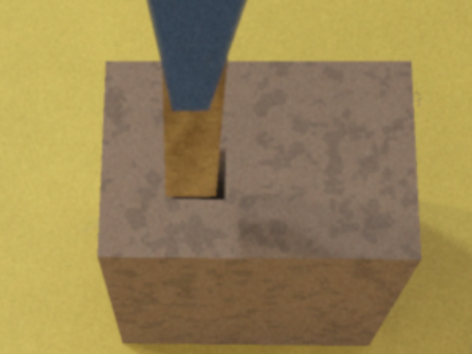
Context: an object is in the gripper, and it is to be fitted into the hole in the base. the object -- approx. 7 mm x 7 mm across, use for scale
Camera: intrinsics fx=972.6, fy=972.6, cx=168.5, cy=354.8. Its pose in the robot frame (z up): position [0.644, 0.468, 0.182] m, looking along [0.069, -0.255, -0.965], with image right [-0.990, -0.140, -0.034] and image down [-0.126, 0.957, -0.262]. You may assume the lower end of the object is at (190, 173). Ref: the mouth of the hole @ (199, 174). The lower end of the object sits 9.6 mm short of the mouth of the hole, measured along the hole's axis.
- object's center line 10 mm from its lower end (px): (191, 139)
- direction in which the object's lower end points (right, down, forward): [0.01, 0.26, 0.96]
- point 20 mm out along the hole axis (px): (199, 107)
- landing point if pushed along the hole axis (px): (190, 201)
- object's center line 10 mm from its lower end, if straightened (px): (189, 139)
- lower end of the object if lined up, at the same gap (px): (199, 144)
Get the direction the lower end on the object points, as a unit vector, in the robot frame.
[0.02, 0.01, -1.00]
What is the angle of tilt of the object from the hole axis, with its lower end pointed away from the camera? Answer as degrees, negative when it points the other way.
0
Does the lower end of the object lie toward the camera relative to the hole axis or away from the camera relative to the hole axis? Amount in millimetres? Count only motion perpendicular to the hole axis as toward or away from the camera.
toward, 5 mm
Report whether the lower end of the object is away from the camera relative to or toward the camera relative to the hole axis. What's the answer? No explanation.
toward
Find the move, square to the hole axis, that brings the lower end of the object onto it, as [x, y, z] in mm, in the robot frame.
[-0.7, -4.7, 0.0]
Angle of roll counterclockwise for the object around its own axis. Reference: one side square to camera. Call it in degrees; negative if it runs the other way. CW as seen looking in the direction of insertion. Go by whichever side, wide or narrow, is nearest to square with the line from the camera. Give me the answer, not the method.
2
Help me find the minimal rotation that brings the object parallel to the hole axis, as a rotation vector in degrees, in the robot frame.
[0, 1, 0]
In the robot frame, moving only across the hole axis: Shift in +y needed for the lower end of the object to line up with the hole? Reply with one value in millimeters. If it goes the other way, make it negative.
-5
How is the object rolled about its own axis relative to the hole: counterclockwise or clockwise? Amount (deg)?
counterclockwise, 2 degrees
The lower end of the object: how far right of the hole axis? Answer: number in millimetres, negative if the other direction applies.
-1
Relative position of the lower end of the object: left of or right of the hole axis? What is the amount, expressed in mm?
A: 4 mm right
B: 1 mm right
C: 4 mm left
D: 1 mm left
D
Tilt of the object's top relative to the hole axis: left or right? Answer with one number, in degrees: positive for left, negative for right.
-1
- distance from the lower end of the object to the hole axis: 5 mm
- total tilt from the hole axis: 1 degree
